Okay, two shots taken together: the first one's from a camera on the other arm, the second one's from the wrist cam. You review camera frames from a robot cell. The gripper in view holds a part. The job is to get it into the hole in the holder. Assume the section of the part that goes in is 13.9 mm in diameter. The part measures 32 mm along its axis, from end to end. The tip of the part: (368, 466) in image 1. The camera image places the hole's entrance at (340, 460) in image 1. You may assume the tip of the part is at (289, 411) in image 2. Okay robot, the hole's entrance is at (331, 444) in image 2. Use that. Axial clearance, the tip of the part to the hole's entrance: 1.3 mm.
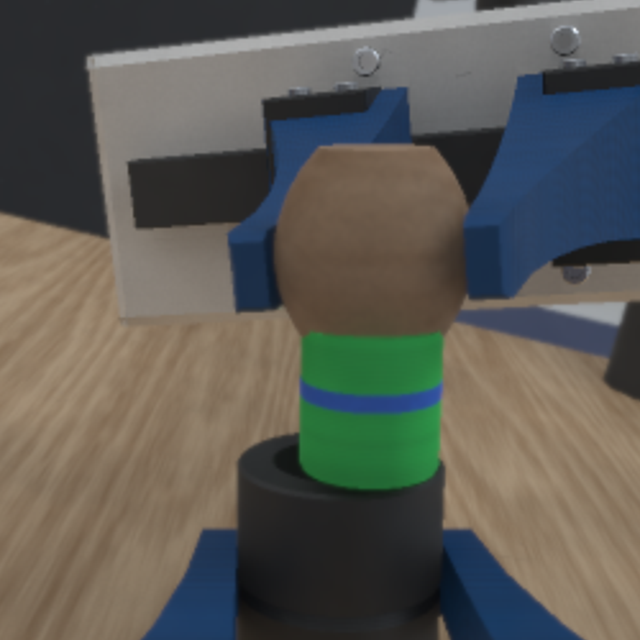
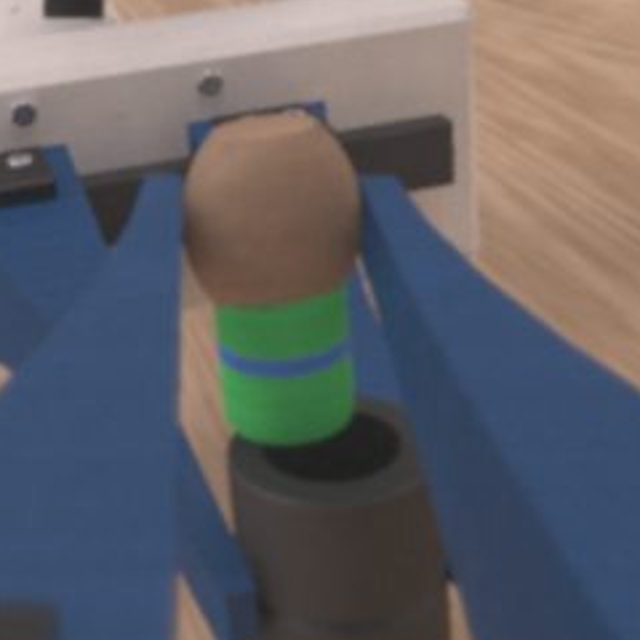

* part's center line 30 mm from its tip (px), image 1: (375, 165)
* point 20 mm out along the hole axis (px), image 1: (343, 272)
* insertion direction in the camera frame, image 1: [0.00, 0.97, 0.24]
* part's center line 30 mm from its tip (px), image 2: (265, 142)
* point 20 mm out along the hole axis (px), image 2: (315, 262)
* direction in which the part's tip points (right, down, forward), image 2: [0.10, 0.98, 0.20]
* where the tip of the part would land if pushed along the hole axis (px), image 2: (290, 423)
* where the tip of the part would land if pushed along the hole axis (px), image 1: (368, 478)

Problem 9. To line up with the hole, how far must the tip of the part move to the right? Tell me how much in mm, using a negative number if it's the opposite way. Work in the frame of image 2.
4.1

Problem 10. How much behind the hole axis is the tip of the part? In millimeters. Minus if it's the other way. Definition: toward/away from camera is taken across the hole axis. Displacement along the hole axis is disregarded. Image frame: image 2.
4.8

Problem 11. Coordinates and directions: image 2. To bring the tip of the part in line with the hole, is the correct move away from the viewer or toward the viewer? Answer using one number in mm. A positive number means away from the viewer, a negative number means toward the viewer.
-4.8

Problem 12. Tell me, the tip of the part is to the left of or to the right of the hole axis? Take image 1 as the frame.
right
